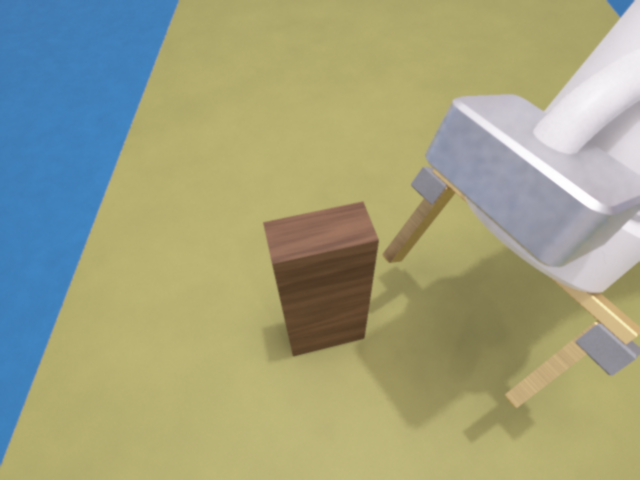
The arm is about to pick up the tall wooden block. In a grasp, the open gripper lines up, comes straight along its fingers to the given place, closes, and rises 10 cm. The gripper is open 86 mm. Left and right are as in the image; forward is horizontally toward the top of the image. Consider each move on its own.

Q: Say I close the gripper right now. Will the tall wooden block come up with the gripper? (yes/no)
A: no

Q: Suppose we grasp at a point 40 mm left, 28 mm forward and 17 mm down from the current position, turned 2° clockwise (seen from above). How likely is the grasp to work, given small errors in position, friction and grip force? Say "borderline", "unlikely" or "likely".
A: unlikely

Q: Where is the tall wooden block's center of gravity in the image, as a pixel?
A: (322, 290)

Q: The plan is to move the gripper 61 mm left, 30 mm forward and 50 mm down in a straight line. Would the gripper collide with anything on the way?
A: Yes

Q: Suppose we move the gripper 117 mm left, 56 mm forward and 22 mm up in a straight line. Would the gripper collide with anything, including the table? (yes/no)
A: yes

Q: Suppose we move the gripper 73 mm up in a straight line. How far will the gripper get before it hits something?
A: All the way
